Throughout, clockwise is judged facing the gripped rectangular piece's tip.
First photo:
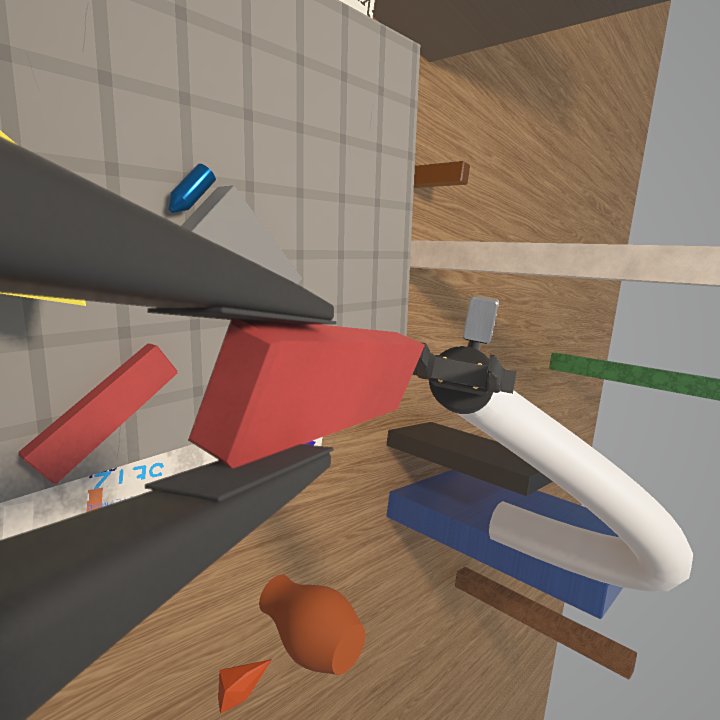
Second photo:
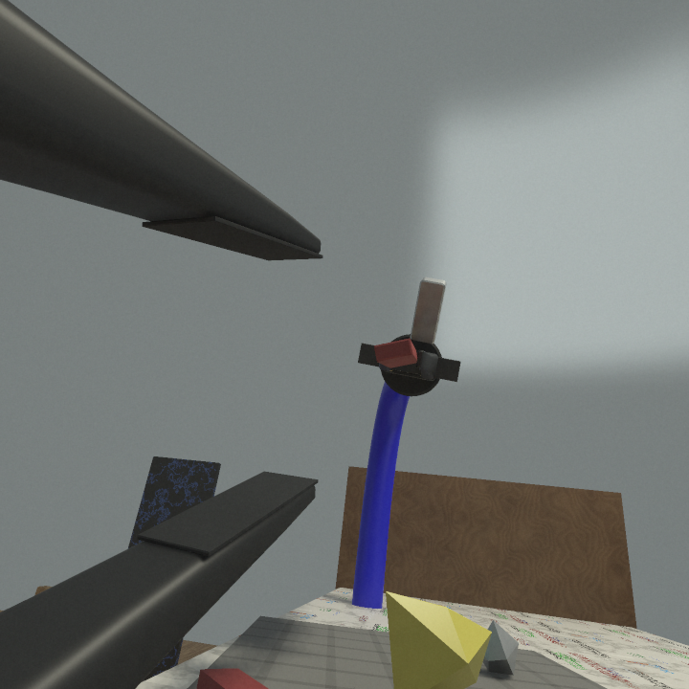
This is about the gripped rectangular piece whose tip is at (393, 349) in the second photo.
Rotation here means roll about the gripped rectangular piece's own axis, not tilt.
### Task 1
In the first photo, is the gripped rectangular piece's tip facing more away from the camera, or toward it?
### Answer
Away

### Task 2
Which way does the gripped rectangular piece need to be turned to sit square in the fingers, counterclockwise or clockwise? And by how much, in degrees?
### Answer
22° clockwise
